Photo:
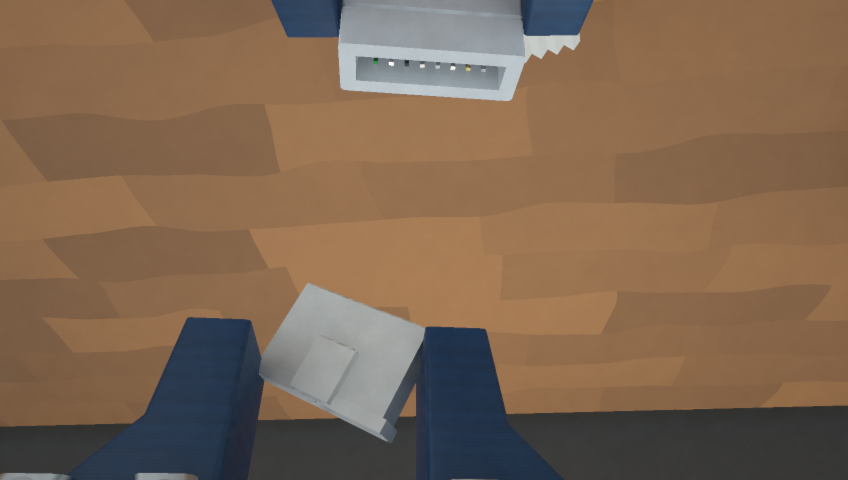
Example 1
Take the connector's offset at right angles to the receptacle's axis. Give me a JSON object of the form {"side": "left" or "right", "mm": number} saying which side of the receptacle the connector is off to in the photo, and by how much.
{"side": "left", "mm": 8}
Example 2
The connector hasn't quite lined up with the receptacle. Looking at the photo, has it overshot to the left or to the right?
It has overshot to the left.
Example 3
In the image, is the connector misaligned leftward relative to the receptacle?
Yes
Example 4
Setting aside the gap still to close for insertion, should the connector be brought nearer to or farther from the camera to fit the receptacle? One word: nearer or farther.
nearer
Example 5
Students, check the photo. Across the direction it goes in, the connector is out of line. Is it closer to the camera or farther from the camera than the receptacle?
Farther
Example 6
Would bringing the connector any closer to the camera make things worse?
No
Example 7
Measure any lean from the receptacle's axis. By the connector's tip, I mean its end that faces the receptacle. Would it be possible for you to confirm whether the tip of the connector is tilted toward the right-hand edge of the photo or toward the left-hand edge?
It is tilted toward the right-hand edge.
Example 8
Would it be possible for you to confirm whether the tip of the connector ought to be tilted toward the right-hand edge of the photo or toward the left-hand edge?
It ought to be tilted toward the left-hand edge.
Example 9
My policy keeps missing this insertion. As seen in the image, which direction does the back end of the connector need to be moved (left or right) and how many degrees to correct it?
Right, 26 degrees
